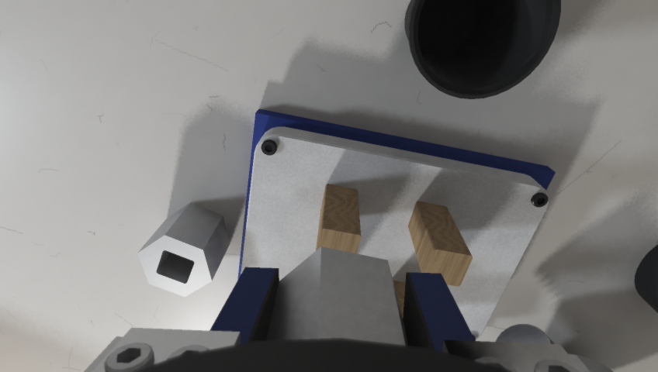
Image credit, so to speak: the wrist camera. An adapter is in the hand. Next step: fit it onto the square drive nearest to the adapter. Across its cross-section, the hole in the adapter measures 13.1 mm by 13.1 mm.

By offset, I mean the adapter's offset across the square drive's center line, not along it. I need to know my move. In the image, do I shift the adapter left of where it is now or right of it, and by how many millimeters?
Left of it, 0.8 mm

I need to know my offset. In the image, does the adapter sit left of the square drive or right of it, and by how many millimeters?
Right of it, 0.8 mm

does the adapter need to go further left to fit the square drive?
yes

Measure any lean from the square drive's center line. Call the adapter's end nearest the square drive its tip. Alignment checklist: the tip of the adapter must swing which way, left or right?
right

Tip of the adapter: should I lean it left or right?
Right.

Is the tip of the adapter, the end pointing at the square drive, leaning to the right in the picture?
No

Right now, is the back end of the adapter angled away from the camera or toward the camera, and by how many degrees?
Away from the camera, 3 degrees

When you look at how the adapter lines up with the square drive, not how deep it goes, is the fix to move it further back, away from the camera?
Yes

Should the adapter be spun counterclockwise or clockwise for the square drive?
Clockwise

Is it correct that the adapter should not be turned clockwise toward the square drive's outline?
No
